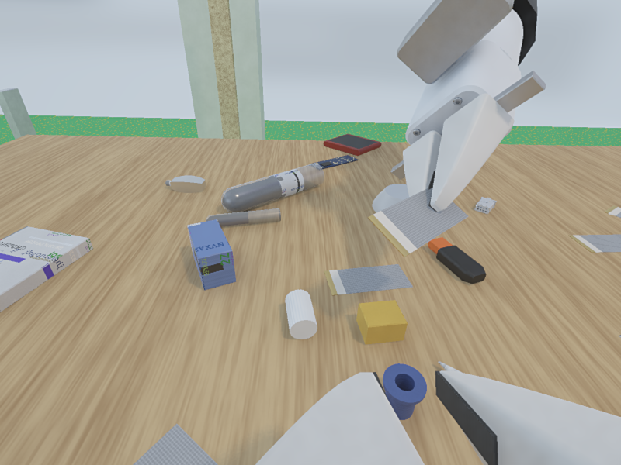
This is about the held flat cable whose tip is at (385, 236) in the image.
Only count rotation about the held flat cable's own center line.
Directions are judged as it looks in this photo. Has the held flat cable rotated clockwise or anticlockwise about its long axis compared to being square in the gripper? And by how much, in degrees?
21° anticlockwise

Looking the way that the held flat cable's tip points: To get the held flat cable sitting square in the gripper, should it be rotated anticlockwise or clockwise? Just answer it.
anticlockwise

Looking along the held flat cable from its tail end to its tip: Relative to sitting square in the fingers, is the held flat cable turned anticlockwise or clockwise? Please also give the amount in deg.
21° clockwise

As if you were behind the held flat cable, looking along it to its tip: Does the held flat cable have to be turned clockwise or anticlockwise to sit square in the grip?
anticlockwise
